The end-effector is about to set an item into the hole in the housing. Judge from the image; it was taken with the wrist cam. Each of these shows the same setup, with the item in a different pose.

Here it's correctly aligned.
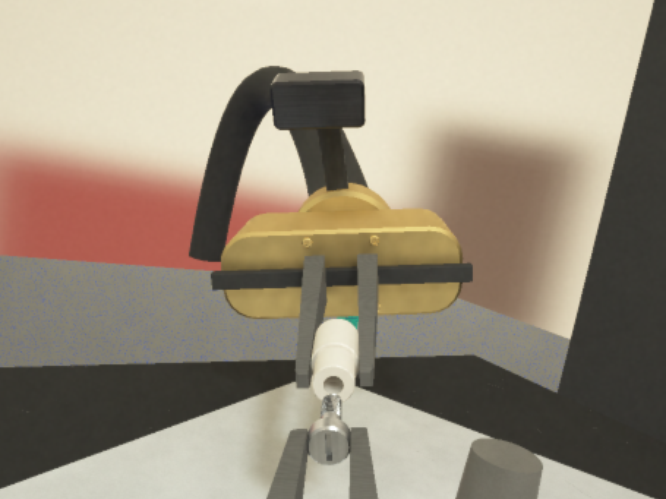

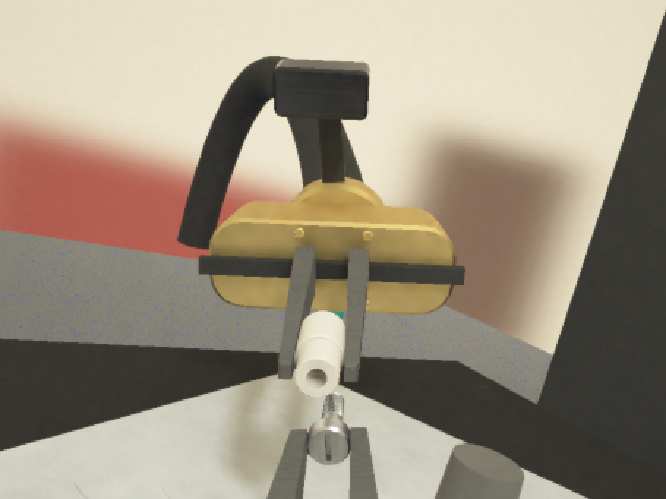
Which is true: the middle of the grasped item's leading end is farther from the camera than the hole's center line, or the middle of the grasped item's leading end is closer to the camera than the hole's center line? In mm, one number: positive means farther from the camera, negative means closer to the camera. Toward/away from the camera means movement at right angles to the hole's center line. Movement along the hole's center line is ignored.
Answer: 3.9

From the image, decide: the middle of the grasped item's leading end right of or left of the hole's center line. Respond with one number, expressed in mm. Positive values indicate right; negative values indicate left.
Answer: 5.9

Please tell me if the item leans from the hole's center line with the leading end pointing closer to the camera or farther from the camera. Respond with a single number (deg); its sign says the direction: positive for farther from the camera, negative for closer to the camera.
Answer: -1

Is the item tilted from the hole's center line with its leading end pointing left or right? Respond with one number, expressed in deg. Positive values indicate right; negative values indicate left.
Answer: 2
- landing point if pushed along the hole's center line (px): (335, 391)

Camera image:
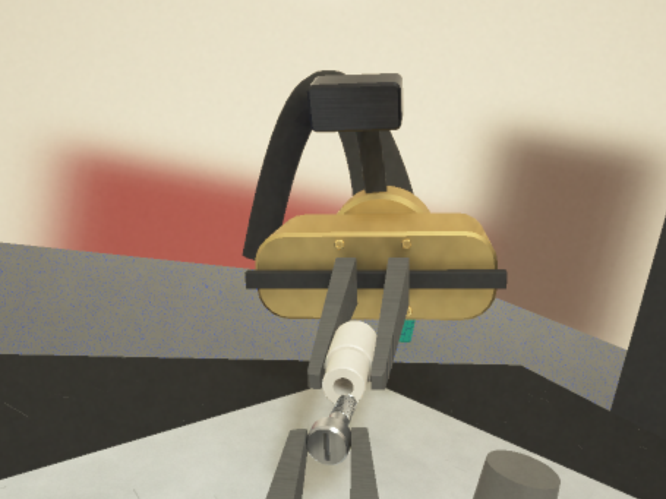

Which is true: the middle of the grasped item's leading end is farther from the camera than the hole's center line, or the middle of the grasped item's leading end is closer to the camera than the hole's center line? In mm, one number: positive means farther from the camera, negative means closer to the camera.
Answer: -0.8

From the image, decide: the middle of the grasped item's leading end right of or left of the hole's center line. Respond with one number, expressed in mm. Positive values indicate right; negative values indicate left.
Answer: 2.3

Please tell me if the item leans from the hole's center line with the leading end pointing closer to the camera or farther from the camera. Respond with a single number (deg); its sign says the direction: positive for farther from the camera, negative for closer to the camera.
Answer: -2

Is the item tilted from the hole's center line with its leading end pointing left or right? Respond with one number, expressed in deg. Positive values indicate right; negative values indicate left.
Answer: 6
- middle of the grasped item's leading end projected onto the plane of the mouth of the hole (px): (351, 386)

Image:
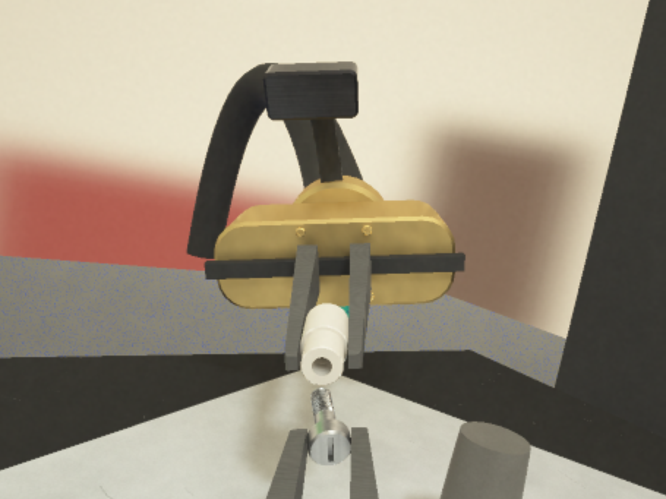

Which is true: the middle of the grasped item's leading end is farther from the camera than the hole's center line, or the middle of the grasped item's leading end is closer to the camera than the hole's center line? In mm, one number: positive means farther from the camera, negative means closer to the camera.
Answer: 2.6

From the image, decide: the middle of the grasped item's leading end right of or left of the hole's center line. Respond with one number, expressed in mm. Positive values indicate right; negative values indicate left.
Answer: 0.7

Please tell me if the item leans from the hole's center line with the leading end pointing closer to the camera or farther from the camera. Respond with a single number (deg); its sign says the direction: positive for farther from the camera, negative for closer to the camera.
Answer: -7

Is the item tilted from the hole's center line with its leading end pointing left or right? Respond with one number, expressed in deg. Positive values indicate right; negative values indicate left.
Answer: -10
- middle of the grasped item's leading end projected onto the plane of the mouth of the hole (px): (323, 374)

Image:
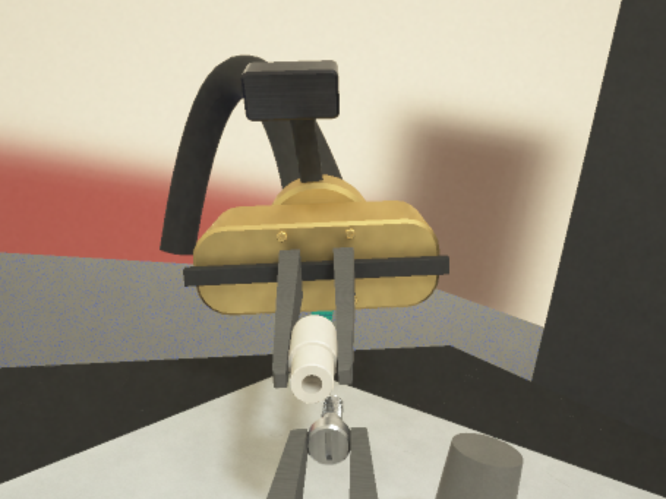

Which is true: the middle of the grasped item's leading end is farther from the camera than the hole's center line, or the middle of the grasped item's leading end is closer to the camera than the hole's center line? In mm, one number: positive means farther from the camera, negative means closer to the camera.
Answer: 2.6

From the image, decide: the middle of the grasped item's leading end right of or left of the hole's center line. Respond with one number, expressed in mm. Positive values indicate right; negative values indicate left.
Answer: 6.5

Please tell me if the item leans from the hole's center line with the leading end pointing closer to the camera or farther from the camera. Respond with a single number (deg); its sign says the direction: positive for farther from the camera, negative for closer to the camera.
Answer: 3

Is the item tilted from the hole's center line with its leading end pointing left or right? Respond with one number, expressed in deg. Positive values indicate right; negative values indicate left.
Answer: 4
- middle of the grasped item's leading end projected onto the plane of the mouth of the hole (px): (333, 392)
